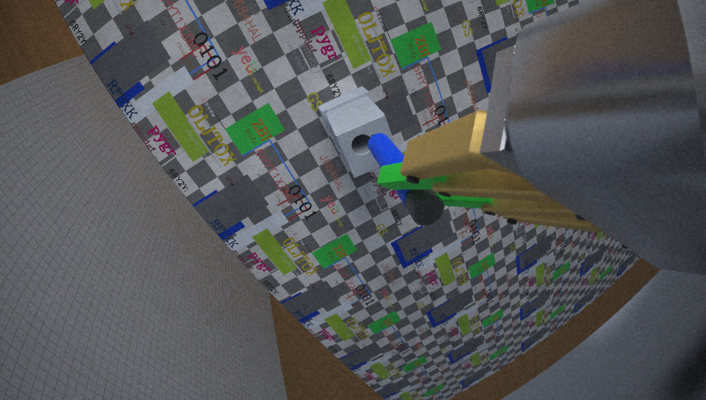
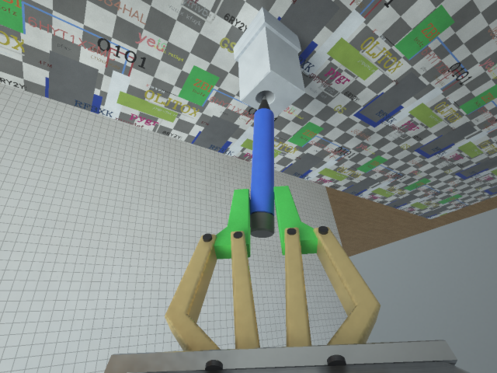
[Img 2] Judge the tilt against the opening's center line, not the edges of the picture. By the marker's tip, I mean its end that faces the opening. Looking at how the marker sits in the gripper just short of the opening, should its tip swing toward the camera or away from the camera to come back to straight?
Its tip should swing 4° toward the camera.
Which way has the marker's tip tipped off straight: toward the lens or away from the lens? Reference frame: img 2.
Away from the lens, by 4°.
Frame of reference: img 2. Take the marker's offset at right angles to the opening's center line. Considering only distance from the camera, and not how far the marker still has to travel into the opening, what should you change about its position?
Move it farther from the camera
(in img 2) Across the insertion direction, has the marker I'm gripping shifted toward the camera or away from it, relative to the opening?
It has shifted toward the camera.
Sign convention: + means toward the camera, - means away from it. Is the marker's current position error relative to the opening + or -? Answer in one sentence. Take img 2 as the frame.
The error is +.
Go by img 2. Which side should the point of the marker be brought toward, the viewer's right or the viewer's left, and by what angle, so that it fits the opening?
The viewer's left, 5°
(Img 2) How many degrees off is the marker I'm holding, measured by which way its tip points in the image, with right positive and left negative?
5°
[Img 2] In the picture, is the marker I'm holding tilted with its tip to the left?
No
